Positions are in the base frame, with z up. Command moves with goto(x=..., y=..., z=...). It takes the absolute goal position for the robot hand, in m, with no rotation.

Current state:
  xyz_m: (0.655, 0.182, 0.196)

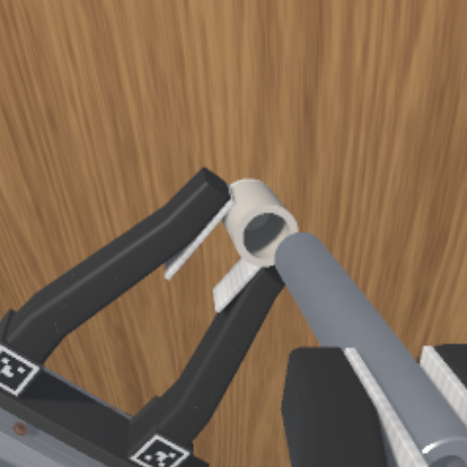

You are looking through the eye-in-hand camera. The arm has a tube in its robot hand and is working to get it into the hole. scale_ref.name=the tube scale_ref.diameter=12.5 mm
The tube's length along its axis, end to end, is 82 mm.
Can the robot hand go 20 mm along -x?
goto(x=0.635, y=0.182, z=0.196)
